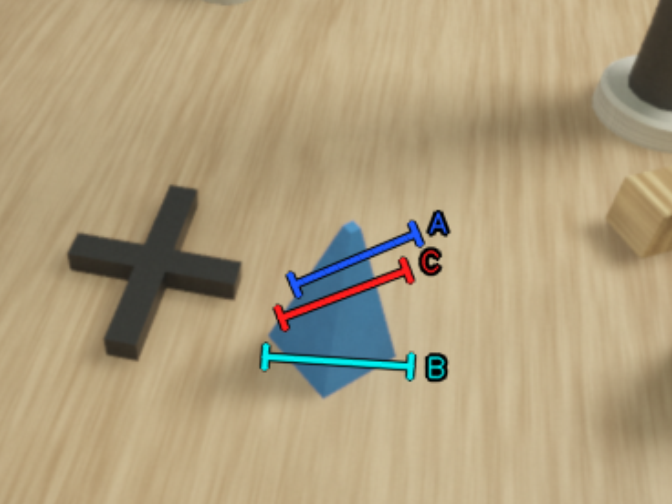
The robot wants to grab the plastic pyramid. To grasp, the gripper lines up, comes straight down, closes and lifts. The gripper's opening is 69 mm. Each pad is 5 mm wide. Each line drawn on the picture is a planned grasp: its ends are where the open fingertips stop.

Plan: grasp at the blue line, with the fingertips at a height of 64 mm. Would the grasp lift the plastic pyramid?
Yes
